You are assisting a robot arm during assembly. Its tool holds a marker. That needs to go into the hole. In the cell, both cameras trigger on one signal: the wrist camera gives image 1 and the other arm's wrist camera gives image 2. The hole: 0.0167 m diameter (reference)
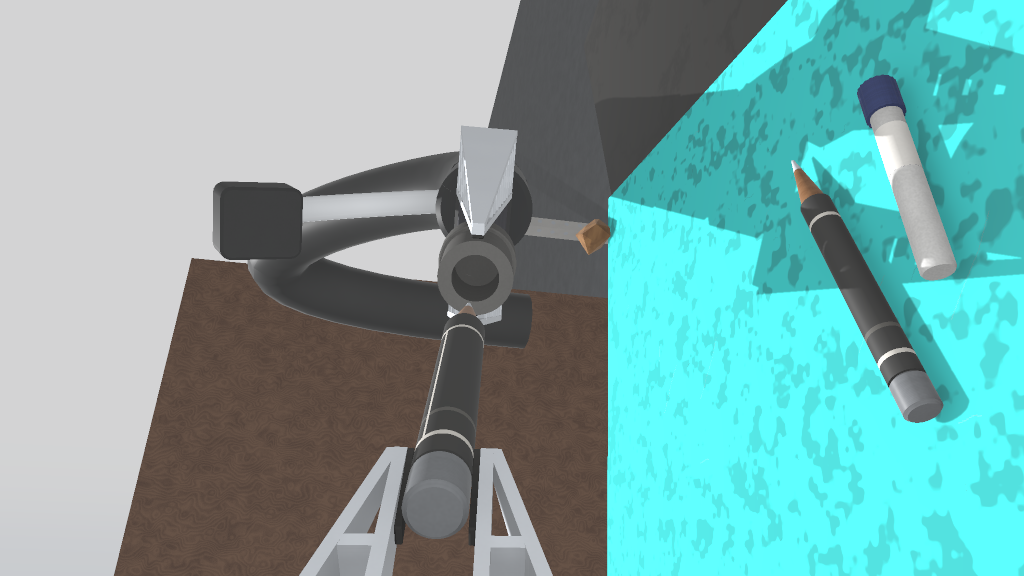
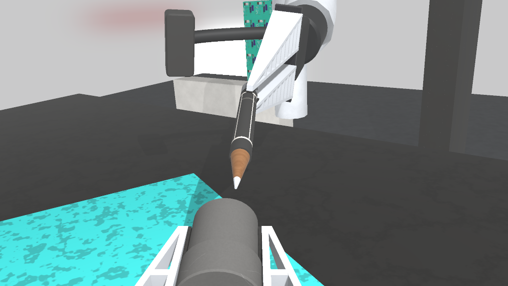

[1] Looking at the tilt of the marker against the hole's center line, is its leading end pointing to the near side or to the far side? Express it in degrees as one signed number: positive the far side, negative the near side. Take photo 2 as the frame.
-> 1
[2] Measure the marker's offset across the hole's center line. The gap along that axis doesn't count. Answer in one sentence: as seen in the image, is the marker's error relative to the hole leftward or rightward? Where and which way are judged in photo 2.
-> Its error is rightward.
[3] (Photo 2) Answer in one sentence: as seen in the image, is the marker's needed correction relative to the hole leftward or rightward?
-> Its needed correction is leftward.
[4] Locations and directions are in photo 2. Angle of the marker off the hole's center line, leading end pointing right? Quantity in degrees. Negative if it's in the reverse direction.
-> -2
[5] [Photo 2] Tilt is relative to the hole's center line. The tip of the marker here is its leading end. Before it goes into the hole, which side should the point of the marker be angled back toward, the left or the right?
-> It should be angled back toward the right.
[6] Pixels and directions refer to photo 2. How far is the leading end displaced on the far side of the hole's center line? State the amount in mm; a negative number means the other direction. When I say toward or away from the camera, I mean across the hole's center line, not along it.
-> -1.3
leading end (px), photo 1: (469, 304)
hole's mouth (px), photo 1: (475, 278)
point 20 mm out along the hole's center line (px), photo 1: (473, 291)
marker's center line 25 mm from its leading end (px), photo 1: (465, 329)
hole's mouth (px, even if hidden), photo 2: (225, 224)
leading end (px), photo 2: (235, 188)
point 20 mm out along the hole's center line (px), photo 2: (228, 196)
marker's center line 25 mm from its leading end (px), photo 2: (239, 160)
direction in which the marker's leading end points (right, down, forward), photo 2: [-0.04, 0.48, -0.88]
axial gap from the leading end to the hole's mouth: 24.9 mm
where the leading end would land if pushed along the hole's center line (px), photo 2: (233, 222)
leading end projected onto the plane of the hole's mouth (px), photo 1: (471, 286)
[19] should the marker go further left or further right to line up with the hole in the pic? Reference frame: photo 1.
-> further right
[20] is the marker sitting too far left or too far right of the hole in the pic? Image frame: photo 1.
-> too far left
